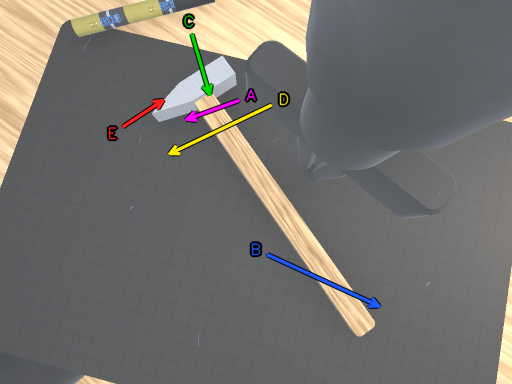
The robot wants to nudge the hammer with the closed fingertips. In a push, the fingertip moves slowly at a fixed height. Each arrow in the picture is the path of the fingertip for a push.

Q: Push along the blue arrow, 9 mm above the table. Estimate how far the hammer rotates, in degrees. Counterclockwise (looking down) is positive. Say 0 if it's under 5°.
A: 8

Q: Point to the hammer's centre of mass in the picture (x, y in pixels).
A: (213, 108)
